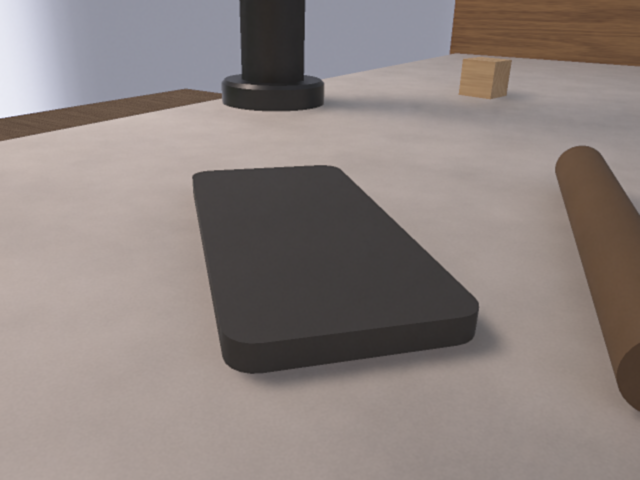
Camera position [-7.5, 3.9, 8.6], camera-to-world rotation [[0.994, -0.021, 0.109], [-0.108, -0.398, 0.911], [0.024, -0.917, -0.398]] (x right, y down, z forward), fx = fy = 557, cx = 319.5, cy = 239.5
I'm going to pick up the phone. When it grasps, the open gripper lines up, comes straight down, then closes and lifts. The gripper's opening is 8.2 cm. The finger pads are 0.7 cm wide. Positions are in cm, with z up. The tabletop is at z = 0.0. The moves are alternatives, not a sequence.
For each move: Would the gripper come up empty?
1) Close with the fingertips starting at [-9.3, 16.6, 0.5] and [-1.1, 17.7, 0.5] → No
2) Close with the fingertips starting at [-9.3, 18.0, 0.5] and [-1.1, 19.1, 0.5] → No
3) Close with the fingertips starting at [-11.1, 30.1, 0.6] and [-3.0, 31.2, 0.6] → Yes
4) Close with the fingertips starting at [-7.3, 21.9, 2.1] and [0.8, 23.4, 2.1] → Yes
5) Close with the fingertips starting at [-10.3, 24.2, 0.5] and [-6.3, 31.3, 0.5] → Yes
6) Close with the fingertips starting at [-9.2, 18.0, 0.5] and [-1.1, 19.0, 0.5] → No
